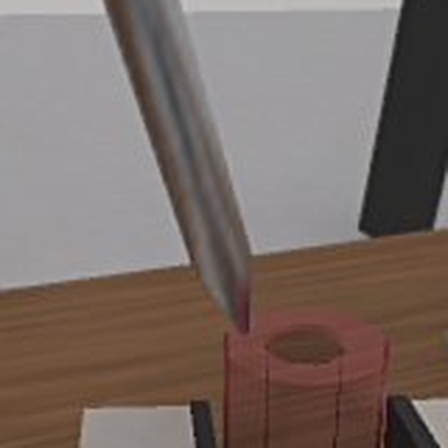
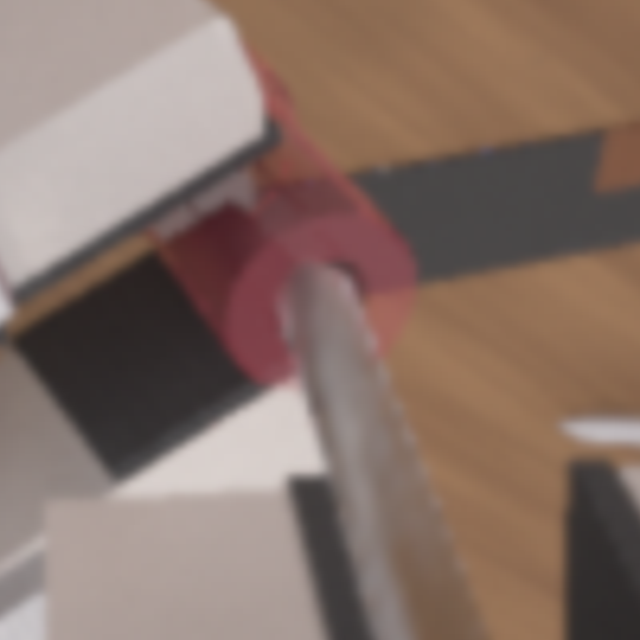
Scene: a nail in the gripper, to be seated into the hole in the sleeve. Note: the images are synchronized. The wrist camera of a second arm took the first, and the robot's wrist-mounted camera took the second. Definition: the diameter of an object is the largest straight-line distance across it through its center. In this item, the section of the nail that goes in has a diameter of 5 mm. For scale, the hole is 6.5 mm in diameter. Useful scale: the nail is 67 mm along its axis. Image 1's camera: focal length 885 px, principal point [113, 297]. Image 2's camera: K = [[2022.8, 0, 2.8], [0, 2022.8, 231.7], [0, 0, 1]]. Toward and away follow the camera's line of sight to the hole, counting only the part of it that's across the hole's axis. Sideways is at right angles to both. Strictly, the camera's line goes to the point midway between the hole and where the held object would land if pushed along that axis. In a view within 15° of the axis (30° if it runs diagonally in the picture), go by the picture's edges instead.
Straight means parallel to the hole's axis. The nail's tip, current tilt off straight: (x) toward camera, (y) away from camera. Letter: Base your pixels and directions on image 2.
y
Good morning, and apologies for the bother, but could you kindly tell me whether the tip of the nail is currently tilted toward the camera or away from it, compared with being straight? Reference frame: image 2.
Away
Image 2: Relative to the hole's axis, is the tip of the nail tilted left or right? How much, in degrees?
Right, 7.5°
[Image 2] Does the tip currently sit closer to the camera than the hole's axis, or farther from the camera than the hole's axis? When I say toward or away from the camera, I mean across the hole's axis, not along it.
Closer
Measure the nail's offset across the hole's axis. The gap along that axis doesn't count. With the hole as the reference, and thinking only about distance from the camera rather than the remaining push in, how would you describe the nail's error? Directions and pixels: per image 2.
Closer to the camera than the target
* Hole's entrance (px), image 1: [304, 342]
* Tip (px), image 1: [244, 332]
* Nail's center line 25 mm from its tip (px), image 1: [164, 74]
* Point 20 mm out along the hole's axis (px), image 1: [314, 118]
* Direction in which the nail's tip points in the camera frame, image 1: [0.31, 0.76, 0.57]
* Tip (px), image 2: [302, 260]
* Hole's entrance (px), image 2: [322, 305]
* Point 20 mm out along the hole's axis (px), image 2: [453, 466]
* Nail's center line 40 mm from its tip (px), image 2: [399, 545]
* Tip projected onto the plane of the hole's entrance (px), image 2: [294, 250]
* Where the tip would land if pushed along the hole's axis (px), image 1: [244, 346]
